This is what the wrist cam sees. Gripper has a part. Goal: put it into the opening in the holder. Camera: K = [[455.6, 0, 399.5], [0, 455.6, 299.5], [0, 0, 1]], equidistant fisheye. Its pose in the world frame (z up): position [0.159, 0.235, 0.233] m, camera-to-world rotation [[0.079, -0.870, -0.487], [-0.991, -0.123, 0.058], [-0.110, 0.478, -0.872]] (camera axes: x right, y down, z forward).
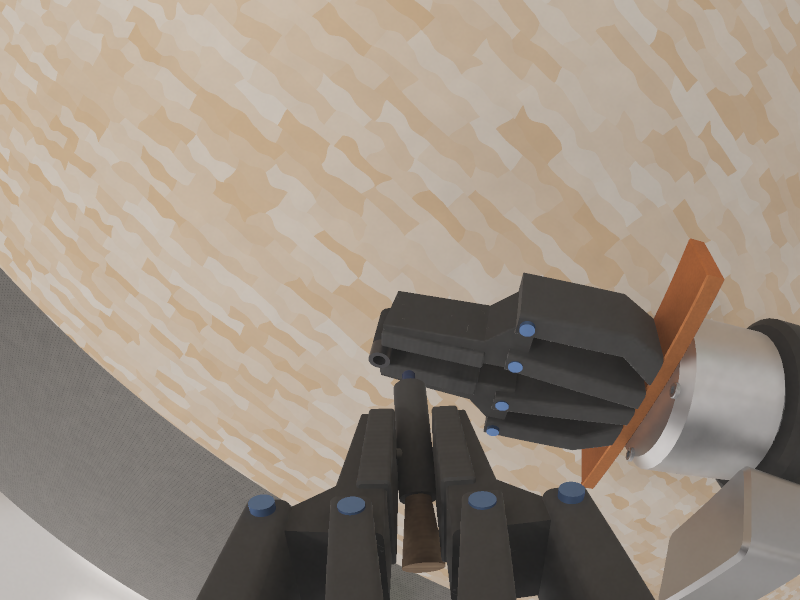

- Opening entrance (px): (379, 360)
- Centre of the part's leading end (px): (408, 373)
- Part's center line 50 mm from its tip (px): (422, 547)
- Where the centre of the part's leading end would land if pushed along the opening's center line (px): (414, 339)
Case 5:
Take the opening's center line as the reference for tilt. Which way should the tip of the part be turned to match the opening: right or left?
Right
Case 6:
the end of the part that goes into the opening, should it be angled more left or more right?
right
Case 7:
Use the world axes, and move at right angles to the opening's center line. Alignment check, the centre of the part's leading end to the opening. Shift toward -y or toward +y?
+y
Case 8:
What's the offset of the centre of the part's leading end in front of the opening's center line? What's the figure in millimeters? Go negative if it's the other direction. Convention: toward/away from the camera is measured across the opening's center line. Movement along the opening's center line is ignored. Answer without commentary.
+12
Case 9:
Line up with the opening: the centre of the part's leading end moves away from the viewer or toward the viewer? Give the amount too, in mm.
Away, 12 mm
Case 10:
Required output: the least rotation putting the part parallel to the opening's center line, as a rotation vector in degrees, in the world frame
[-11, 3, -2]
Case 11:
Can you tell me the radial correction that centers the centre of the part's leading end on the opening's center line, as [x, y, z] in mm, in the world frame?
[-11.3, 10.6, -2.3]
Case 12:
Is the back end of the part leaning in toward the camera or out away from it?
away
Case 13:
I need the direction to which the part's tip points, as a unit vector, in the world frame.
[0.22, 0.17, -0.96]
